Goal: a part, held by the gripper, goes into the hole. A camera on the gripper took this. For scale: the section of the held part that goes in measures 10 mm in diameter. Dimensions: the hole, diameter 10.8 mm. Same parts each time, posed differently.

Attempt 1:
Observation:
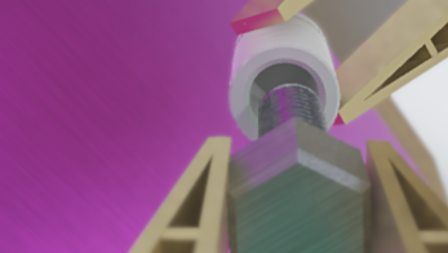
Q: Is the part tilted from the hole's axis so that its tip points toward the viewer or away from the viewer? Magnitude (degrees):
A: toward, 1°
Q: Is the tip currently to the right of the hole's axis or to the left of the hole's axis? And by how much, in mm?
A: right, 0.8 mm
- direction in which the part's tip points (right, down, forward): [-0.03, -0.17, 0.99]

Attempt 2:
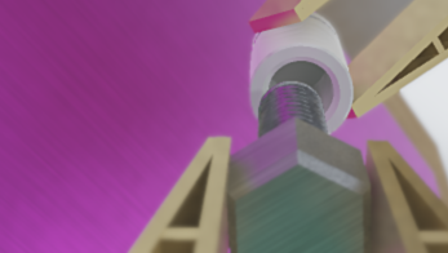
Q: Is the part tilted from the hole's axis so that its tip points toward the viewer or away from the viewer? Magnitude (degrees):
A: toward, 1°
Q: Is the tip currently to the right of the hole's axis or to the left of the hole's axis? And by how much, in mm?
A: left, 1.8 mm
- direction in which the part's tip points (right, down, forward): [-0.03, -0.18, 0.98]

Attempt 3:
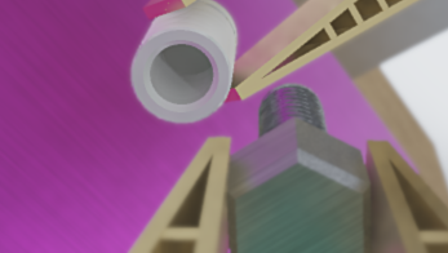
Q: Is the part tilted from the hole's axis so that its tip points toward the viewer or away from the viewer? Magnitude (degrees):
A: 0°
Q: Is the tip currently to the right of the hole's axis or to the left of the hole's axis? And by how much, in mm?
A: right, 18.0 mm
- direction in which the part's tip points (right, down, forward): [-0.03, -0.17, 0.99]

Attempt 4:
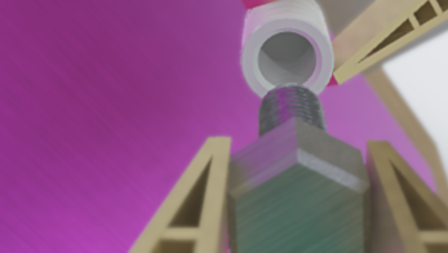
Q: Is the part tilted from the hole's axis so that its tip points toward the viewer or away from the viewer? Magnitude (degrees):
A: 0°
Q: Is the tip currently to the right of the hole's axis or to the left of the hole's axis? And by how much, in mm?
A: 0.0 mm
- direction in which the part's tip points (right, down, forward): [-0.03, -0.17, 0.99]

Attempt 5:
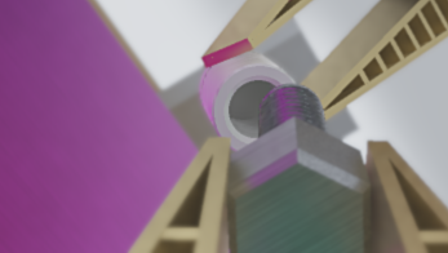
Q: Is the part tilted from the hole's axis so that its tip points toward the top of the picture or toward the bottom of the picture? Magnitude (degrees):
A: up, 9°
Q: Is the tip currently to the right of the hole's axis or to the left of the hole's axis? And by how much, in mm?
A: right, 0.3 mm
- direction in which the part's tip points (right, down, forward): [-0.03, -0.17, 0.99]

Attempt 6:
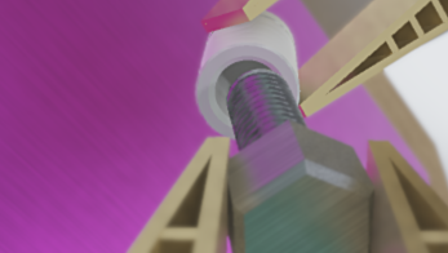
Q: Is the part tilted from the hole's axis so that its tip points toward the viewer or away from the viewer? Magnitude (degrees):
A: toward, 5°
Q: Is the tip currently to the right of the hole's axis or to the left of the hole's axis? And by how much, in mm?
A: right, 1.8 mm
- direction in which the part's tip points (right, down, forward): [-0.20, -0.26, 0.94]

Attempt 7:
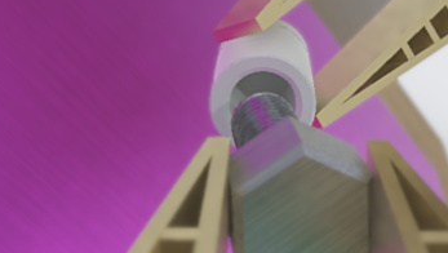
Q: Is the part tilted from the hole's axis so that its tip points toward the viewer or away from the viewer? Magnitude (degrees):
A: away, 4°
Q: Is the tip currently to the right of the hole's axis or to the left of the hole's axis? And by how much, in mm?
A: right, 0.1 mm
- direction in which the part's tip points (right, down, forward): [-0.18, -0.11, 0.98]

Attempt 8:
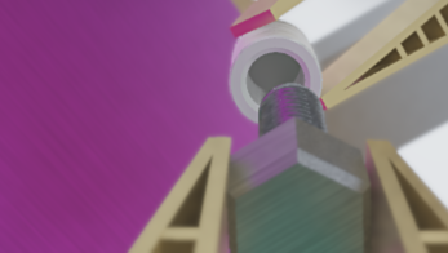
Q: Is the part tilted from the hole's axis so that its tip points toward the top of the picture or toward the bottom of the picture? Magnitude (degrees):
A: up, 7°
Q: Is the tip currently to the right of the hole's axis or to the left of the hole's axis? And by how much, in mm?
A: right, 1.7 mm
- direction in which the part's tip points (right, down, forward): [-0.03, -0.17, 0.99]
